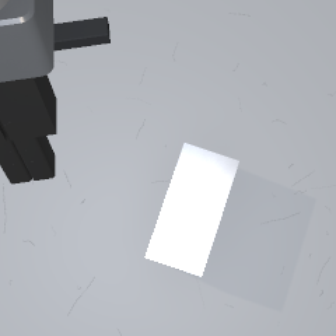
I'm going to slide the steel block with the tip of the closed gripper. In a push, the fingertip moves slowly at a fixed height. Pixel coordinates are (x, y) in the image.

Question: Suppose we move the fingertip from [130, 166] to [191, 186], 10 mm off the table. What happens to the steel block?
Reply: It slides, and turns clockwise by about 30° (seen from above).
